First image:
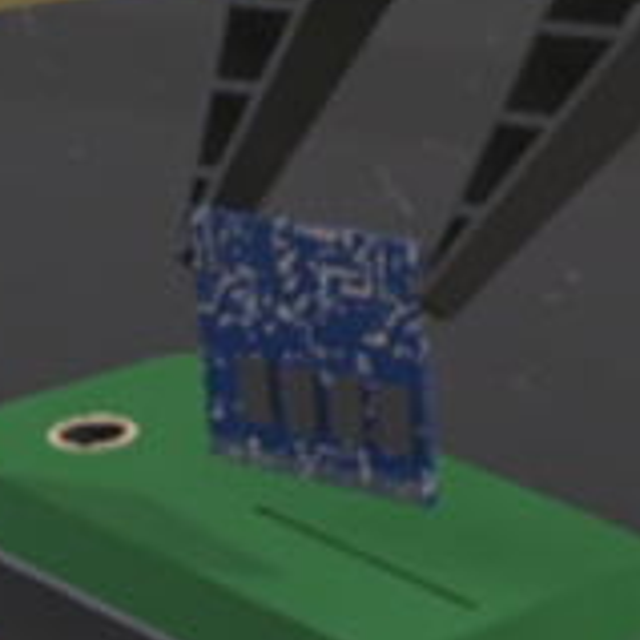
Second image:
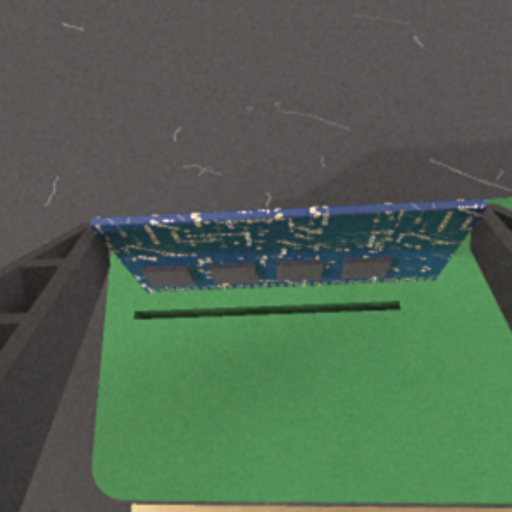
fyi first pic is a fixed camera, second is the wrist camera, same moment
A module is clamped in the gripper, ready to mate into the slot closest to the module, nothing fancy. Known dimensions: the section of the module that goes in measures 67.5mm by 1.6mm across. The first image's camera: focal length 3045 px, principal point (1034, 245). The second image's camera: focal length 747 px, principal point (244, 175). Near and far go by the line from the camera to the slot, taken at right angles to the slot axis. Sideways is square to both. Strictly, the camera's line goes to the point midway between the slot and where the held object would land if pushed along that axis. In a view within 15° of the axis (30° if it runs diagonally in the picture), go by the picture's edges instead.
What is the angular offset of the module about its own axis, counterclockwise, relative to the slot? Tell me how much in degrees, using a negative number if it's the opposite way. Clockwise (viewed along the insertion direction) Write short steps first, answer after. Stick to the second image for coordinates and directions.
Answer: Across its leading end, its midline runs from (152, 289) to (428, 277)
Matched to the slot, that would run from (152, 285) to (429, 281)
So it's rolled about 2° counterclockwise
So: +2
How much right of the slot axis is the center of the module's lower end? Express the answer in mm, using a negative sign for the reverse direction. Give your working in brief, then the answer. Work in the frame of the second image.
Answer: Leading end at (289, 283), slot at (262, 310)
Gap along the axis ≈ 14.2 mm
Pushed straight in, it lands at (297, 299)
Its miss has a component of 35.2 px right
Scale that way ≈ 3.96 px/mm
Offset = 35.2 / 3.96 = 8.9 mm
So: +8.9
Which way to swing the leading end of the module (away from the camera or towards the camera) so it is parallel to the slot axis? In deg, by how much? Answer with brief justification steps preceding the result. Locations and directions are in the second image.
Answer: Leading end at (289, 283)
50 mm back along its center line: (286, 216)
If it were straight, that would be at (250, 203)
The difference has a component of 28.3 px towards the camera
At about 5.24 px/mm, that's 28.3 / 5.24 = 5.4 mm
Its top leans asin(5.4 / 50) = 6° that way, so its leading end points away from the camera
So: 6° towards
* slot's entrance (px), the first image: (361, 555)
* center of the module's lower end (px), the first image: (320, 481)
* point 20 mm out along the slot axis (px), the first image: (357, 462)
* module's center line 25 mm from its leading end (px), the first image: (310, 358)
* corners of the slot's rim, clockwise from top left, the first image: (252, 509), (262, 506), (477, 604), (467, 608)
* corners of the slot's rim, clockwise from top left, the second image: (136, 311), (397, 300), (398, 310), (136, 319)
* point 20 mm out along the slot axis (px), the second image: (248, 288)
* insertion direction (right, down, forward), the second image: [0.19, 0.41, 0.89]
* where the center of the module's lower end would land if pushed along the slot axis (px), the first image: (323, 546)
